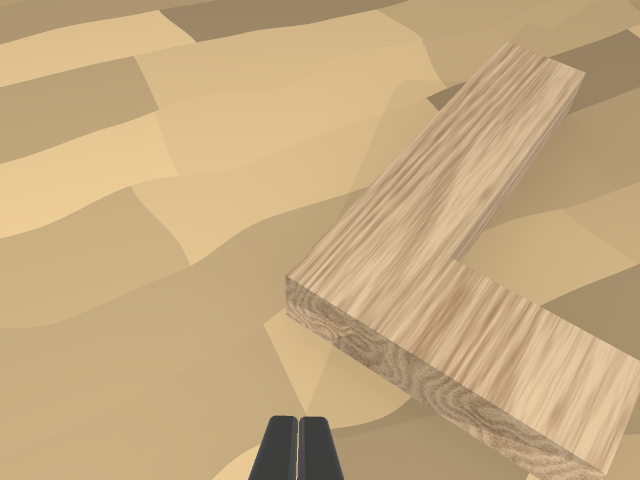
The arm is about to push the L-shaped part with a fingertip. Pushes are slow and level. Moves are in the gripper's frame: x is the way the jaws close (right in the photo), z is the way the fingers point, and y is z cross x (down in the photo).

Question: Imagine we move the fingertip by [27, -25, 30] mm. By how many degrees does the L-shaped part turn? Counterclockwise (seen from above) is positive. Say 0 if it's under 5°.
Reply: 0

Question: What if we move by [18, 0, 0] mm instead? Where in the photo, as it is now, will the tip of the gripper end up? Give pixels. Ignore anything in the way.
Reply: [391, 445]
